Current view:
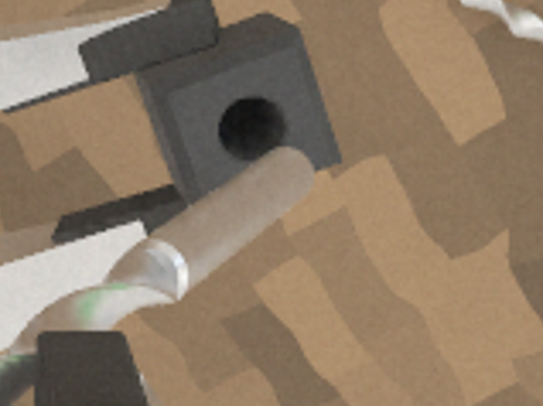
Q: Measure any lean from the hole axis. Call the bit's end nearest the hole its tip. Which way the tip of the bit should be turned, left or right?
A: It should be turned to the left.
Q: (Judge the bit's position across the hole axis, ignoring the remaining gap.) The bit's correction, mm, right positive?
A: 1 mm
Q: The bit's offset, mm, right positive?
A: -1 mm
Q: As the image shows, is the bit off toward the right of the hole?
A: No
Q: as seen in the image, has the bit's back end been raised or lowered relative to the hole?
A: it's been lowered.
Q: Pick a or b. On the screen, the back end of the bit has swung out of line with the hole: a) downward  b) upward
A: a
